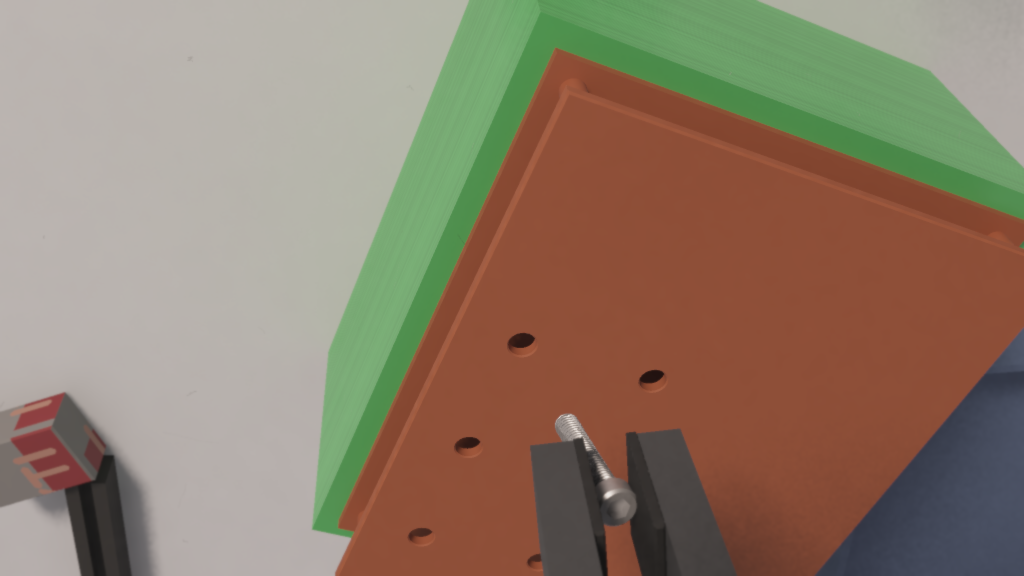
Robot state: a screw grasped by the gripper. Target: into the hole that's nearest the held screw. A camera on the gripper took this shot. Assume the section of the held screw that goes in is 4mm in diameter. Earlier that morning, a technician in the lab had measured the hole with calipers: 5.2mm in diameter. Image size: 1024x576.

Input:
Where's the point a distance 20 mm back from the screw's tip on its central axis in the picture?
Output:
[607, 491]
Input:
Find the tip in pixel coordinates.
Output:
[566, 423]
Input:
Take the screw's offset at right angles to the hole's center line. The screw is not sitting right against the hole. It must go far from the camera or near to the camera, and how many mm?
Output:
Far from the camera, by 5 mm.
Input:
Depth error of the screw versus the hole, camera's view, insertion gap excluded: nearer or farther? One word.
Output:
nearer
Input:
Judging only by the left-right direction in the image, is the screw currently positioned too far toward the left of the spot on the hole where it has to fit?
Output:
No
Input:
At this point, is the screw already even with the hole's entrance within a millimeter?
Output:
no
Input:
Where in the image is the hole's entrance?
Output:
[522, 345]
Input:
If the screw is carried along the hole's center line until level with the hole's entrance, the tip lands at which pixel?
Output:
[547, 319]
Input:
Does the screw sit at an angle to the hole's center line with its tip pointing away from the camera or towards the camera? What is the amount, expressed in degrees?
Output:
away, 12°
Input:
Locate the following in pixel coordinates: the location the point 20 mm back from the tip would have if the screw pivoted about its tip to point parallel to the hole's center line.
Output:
[583, 518]
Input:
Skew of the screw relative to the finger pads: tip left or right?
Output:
left
